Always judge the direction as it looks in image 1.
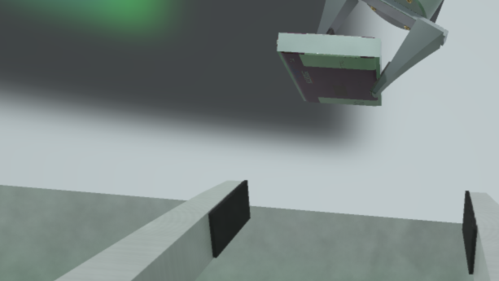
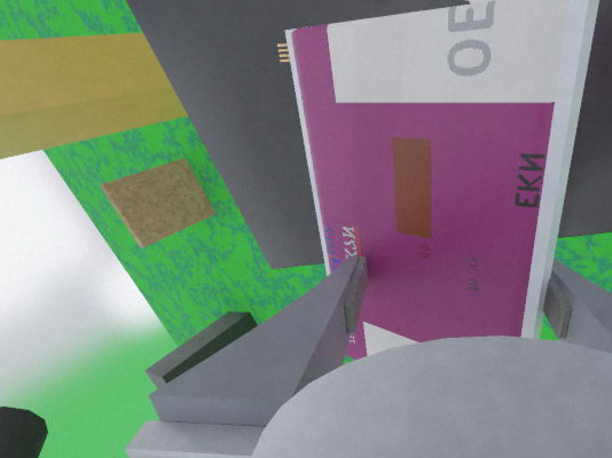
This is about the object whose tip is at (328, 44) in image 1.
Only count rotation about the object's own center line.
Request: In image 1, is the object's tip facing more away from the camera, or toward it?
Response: toward
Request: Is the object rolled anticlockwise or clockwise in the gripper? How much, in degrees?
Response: anticlockwise, 28°
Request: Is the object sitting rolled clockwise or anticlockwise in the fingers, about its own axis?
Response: anticlockwise
